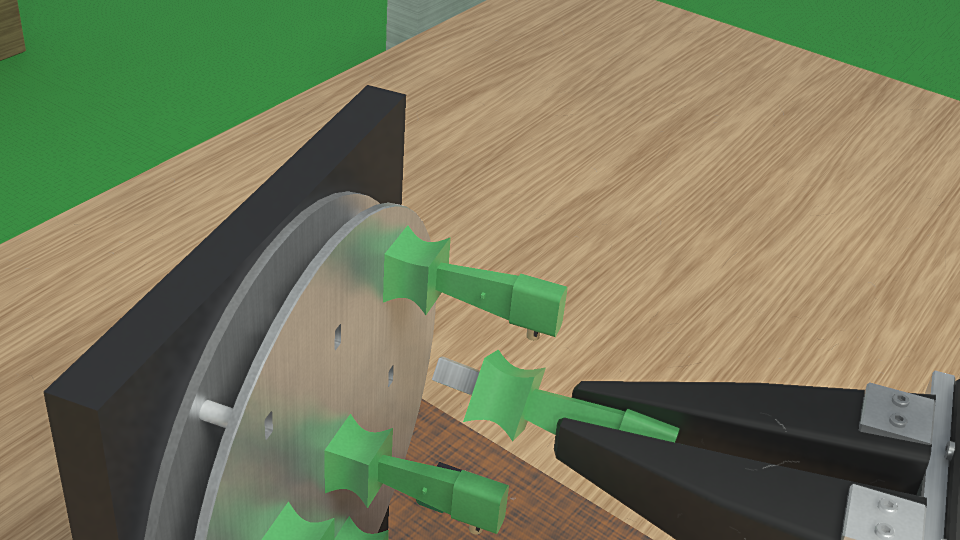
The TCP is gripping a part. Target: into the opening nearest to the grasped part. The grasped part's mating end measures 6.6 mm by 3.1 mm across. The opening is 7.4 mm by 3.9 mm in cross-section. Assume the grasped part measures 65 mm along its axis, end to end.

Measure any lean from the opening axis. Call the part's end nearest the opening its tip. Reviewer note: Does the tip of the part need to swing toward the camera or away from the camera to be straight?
The tip needs to swing 3.2° away from the camera.
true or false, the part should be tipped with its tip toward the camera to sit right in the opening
false
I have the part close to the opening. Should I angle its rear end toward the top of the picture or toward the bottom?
Top
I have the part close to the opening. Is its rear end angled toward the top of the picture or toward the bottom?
Bottom
